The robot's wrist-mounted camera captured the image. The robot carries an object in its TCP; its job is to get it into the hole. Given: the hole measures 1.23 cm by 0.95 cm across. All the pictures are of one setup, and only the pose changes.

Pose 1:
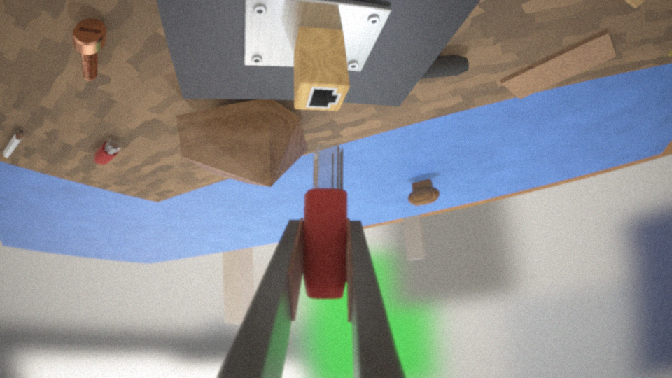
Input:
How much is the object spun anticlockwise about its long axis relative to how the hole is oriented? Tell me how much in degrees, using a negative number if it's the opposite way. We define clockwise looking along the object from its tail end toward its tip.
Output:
0.3

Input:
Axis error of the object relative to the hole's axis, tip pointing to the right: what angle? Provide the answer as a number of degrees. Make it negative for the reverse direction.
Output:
4.4

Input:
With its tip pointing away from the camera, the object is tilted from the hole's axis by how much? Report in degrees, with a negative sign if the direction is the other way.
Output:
-6.3

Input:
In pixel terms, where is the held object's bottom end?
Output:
(325, 148)

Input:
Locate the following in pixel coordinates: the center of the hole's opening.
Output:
(321, 98)

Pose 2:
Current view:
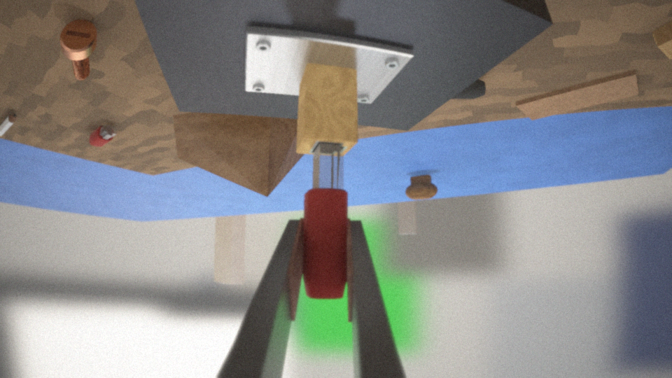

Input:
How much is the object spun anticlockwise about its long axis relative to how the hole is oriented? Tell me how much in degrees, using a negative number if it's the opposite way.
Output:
0.0

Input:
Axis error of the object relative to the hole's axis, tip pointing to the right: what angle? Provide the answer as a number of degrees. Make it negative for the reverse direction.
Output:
0.1

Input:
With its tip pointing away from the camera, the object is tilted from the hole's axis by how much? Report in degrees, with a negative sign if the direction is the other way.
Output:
0.0

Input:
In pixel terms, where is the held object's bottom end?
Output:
(326, 148)

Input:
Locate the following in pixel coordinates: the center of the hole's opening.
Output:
(325, 148)

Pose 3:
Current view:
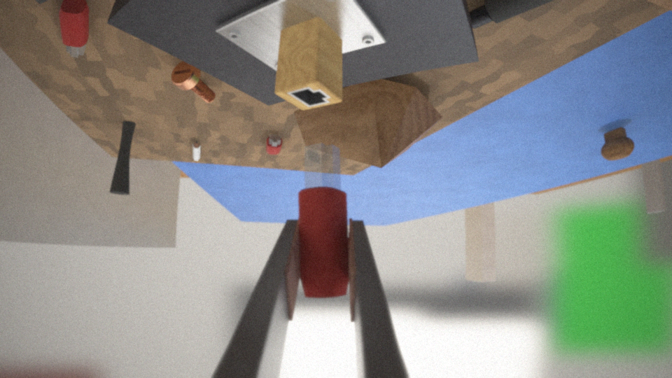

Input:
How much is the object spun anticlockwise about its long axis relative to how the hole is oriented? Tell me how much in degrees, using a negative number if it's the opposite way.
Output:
0.6

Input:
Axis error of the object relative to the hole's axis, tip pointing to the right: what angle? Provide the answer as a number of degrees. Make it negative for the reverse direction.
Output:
-2.4

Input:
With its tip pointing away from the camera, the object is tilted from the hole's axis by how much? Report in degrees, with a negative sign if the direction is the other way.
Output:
2.7

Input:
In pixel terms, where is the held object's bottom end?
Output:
(321, 148)

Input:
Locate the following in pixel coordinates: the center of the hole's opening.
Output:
(308, 97)

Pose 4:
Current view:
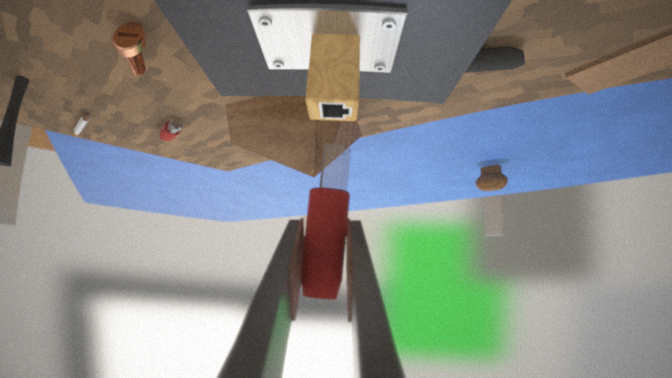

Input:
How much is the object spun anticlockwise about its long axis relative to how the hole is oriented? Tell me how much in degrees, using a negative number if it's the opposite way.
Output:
0.0

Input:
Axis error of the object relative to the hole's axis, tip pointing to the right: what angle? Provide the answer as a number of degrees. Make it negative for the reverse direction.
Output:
2.8

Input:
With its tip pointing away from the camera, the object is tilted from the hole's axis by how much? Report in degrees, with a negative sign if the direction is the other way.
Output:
0.2

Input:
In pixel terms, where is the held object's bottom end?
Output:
(334, 148)

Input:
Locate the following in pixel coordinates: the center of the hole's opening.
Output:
(332, 111)

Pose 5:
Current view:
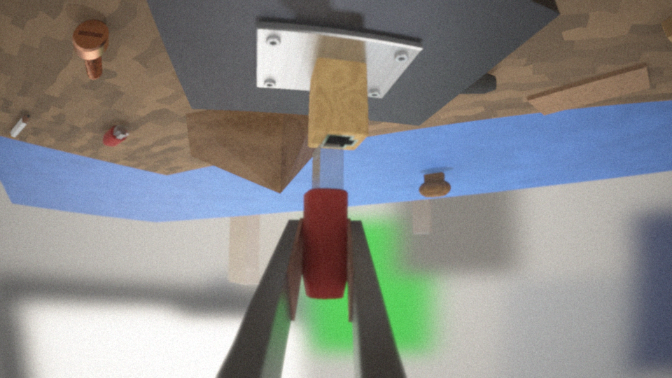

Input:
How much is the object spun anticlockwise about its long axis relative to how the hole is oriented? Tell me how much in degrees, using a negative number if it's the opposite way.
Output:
-4.5

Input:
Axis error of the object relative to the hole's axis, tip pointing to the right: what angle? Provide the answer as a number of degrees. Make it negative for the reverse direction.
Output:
0.0

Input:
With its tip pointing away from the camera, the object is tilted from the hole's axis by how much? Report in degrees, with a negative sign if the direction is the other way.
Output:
0.0

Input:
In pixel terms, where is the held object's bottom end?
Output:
(325, 148)

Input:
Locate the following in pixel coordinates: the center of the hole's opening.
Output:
(336, 141)

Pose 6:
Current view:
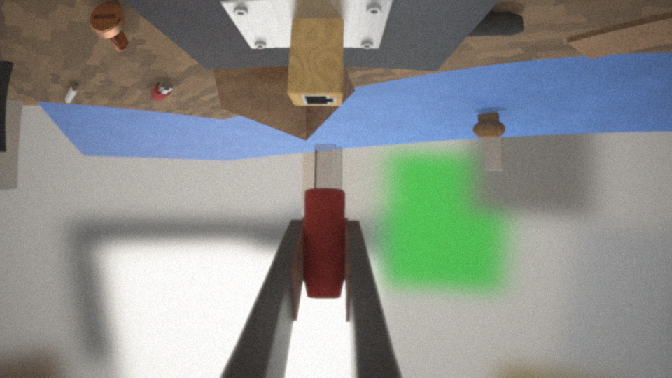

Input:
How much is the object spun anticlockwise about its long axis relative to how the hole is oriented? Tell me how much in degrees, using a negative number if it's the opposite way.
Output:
0.0

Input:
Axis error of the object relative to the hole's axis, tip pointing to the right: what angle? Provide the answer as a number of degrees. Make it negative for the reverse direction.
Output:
-0.3

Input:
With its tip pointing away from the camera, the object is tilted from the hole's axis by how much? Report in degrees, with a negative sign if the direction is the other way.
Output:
11.5

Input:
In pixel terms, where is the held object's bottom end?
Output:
(325, 148)

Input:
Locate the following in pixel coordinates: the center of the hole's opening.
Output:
(316, 100)

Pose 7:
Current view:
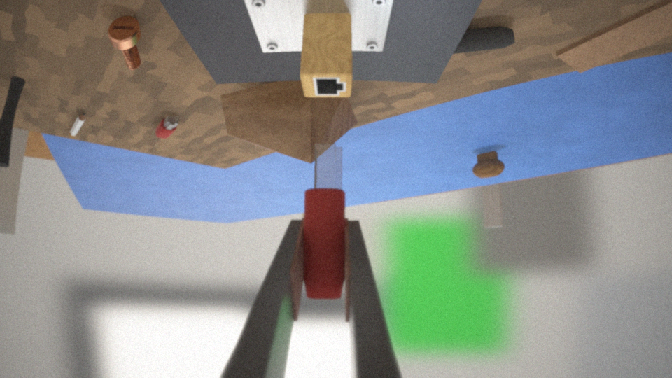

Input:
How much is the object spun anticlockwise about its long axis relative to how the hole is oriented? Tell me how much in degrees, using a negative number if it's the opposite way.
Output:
0.0

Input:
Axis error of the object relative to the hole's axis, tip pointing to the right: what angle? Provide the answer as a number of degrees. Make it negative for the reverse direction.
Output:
0.0

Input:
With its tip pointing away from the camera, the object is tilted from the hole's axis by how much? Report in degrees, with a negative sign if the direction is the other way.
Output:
0.0

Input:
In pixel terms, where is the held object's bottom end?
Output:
(325, 148)

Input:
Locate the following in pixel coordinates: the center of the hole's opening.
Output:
(326, 86)

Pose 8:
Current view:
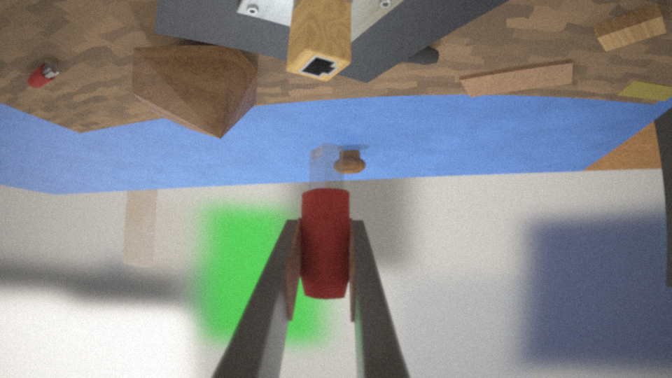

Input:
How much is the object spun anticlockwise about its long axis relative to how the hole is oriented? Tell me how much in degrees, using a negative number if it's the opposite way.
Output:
0.3

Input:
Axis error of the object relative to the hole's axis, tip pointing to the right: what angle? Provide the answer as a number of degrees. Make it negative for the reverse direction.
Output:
-0.9

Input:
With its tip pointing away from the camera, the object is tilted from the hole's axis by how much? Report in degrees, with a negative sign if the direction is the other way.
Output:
1.5

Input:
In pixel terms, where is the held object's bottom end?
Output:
(325, 148)

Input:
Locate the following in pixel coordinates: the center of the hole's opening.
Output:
(317, 66)
